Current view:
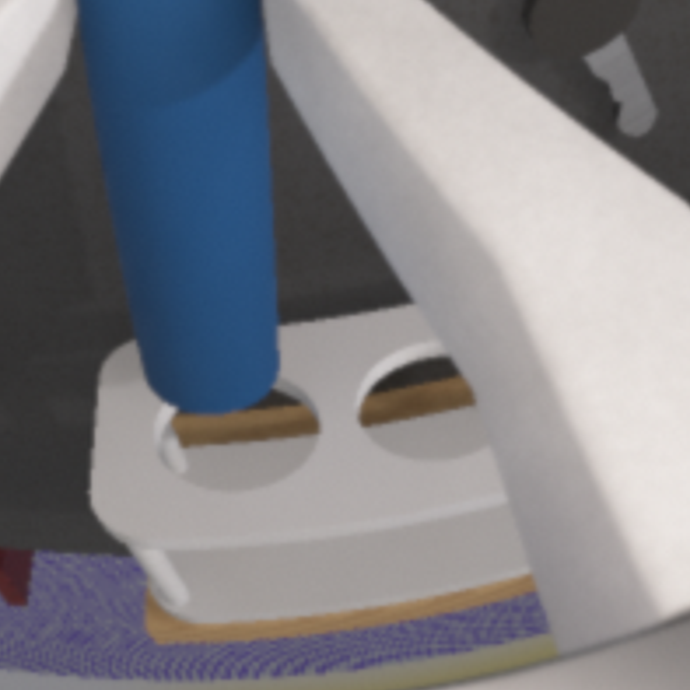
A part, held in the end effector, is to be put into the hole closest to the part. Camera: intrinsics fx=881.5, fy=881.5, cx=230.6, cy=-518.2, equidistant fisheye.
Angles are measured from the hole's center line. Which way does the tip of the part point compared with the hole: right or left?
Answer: Left

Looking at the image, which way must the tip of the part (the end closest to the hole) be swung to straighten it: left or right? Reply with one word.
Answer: right

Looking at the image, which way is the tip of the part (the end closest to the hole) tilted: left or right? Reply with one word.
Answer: left

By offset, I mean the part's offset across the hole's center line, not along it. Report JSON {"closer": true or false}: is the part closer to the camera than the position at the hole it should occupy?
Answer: {"closer": false}

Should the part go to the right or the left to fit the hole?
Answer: It should go to the right.

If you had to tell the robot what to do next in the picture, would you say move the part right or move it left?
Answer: I'd say move it right.

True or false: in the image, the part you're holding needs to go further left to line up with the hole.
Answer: False
